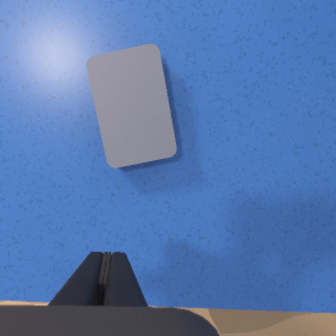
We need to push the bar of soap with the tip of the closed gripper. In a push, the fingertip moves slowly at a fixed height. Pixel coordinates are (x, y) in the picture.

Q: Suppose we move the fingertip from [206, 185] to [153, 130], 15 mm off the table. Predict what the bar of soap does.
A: It slides along with almost no turn.
